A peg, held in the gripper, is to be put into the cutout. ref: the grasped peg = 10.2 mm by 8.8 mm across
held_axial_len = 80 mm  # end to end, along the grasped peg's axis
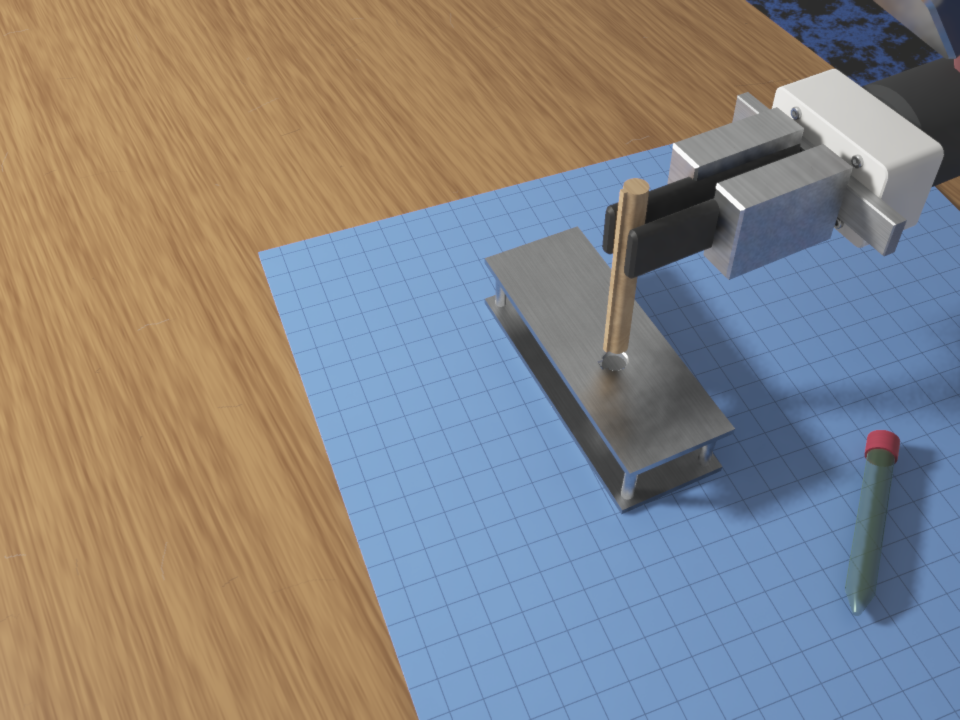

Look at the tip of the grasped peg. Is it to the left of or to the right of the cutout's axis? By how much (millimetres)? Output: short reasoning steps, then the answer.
Tip at (617, 345), cutout at (614, 359)
Gap along the axis ≈ 7.8 mm
Pushed straight in, it lands at (615, 358)
Its miss has a component of 0.1 px to the right
Scale that way ≈ 2.5 px/mm
Offset = 0.1 / 2.5 = 0.0 mm
Answer: 0.0 mm
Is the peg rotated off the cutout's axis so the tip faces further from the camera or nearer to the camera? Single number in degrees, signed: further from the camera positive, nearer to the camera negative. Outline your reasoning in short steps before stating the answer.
Tip at (617, 345)
50 mm back along its center line: (628, 251)
If it were straight, that would be at (631, 256)
The difference has a component of 4.2 px further from the camera
At about 1.97 px/mm, that's 4.2 / 1.97 = 2.1 mm
Its back end leans asin(2.1 / 50) = 2° that way, so its tip points nearer to the camera
Answer: -2
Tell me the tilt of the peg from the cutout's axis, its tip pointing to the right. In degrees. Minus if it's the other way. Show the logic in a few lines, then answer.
Tip at (617, 345)
50 mm back along its center line: (628, 251)
If it were straight, that would be at (631, 256)
The difference has a component of 3.5 px to the left
At about 2.81 px/mm, that's 3.5 / 2.81 = 1.2 mm
Its back end leans asin(1.2 / 50) = 1° that way, so its tip points to the right
Answer: 1
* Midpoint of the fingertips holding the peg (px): (616, 243)
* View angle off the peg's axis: 43 degrees
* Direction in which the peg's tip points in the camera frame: [0.02, 0.66, 0.75]
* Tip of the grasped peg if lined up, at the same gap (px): (616, 347)
